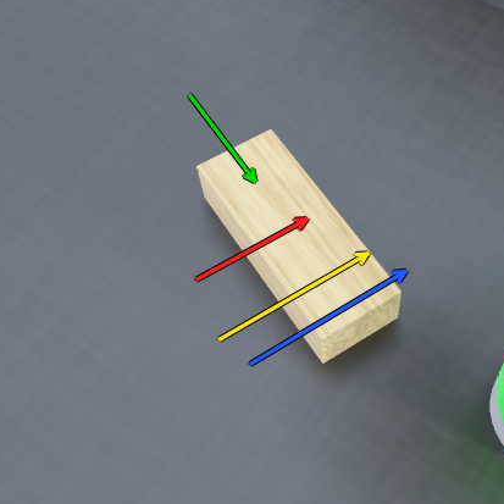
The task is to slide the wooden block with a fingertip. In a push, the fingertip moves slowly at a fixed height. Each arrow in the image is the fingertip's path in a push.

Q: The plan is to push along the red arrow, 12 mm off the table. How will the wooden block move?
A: It slides, and turns clockwise by about 20° (seen from above).
